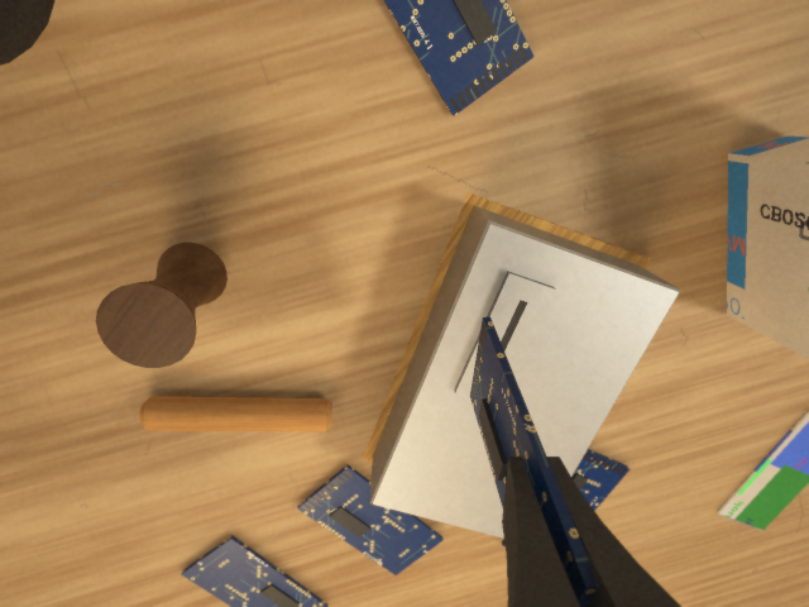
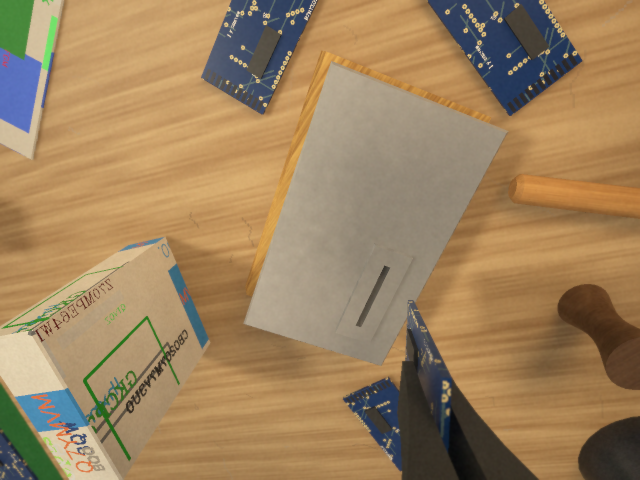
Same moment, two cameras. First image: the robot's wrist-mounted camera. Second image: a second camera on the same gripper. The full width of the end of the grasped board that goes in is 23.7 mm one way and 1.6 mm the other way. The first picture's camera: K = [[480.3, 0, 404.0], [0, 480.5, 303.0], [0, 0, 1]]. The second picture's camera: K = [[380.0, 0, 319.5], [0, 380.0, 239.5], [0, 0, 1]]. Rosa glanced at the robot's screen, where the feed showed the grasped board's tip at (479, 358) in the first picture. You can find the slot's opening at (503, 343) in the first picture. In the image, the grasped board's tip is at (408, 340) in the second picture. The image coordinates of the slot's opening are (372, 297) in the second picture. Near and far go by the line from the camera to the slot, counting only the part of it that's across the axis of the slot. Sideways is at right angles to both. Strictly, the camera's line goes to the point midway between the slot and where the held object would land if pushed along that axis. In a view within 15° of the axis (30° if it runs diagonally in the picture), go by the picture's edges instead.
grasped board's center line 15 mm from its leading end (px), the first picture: (498, 414)
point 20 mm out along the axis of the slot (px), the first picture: (524, 384)
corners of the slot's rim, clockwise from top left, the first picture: (520, 299), (527, 302), (488, 385), (481, 383)
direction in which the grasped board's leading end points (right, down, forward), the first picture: [-0.12, -0.62, 0.77]
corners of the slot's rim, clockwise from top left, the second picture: (384, 265), (390, 267), (361, 327), (355, 325)
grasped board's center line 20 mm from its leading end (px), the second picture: (417, 369)
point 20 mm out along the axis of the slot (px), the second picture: (379, 336)
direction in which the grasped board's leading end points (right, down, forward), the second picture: [0.12, -0.09, 0.99]
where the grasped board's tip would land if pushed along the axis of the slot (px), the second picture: (399, 309)
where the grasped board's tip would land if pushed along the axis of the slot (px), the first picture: (468, 328)

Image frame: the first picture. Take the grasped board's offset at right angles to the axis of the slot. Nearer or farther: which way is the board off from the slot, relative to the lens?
Nearer

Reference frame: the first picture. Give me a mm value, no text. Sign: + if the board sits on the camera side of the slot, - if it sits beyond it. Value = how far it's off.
7.7

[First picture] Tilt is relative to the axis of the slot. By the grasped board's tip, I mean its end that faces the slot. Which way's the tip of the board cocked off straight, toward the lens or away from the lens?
Toward

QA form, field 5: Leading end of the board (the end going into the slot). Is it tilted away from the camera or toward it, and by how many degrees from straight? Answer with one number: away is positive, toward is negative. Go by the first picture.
-19°

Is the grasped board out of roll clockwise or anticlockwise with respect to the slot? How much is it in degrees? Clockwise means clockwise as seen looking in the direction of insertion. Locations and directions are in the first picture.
20° anticlockwise

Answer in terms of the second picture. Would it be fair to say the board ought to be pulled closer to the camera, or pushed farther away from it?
pulled

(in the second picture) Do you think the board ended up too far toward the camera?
No

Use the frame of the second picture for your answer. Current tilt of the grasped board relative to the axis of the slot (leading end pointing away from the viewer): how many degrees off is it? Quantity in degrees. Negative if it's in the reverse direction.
19

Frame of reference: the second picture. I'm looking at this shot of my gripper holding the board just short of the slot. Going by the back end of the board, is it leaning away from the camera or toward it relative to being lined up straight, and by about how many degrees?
Toward the camera, 19°
